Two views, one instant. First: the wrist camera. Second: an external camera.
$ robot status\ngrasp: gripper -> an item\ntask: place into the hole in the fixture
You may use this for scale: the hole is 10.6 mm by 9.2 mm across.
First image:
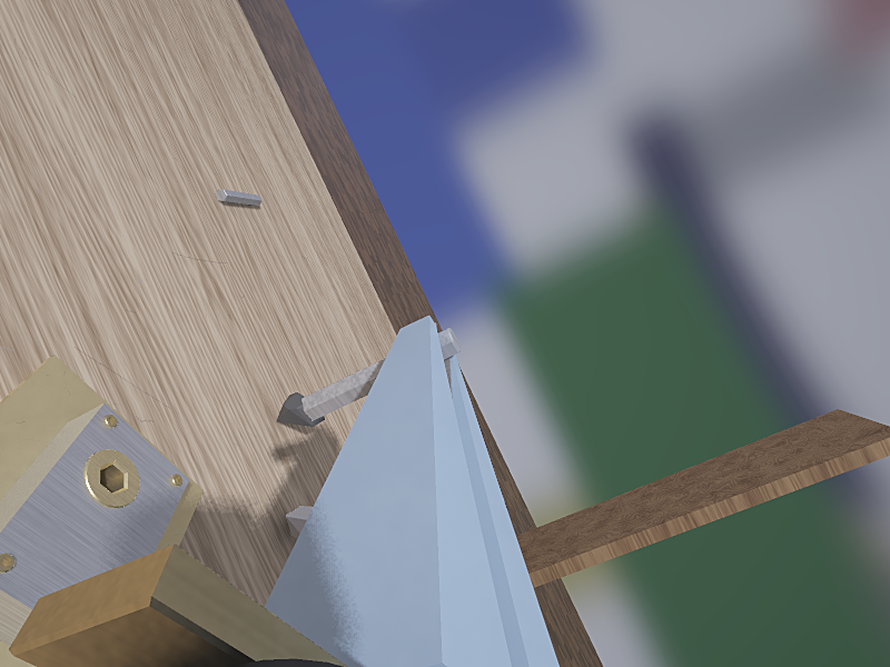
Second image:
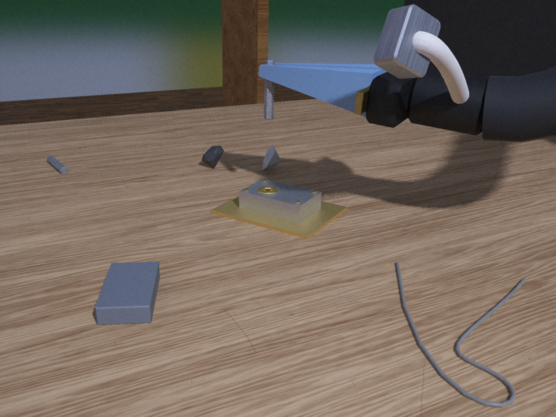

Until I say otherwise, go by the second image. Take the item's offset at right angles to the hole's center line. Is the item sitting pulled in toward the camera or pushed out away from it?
Pushed out away from the camera, 16.8 mm.
